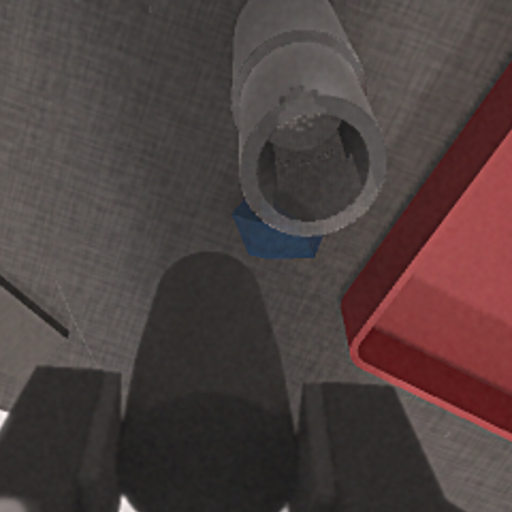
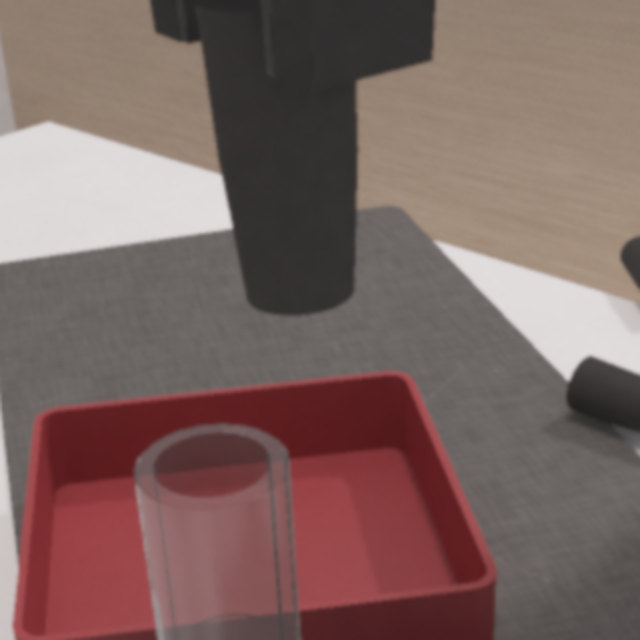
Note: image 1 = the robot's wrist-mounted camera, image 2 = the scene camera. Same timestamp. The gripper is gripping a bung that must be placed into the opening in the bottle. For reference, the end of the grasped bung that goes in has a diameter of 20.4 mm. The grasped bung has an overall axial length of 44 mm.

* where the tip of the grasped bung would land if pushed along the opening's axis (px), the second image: [311, 492]
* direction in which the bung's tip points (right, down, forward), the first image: [0.08, -0.53, 0.84]
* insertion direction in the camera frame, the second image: [0.05, 0.85, 0.52]
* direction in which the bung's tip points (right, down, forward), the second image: [0.08, 0.86, 0.50]
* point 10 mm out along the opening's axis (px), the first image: [316, 188]
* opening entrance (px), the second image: [211, 463]
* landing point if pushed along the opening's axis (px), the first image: [214, 212]
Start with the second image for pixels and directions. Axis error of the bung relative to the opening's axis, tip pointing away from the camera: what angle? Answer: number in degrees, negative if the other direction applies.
-1
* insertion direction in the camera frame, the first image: [0.11, -0.55, 0.83]
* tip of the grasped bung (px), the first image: [207, 299]
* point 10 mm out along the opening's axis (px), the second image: [206, 415]
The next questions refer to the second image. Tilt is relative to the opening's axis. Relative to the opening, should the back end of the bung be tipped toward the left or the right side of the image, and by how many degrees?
Toward the right side, 2 degrees
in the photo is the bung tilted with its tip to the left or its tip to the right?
right
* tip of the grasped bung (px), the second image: [300, 292]
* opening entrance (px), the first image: [312, 169]
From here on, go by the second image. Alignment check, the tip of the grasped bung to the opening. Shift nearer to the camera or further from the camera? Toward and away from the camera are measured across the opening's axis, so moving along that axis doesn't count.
further
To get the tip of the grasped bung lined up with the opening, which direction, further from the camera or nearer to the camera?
further
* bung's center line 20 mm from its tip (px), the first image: [207, 363]
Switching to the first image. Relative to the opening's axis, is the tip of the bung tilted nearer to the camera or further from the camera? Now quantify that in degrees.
further, 1°
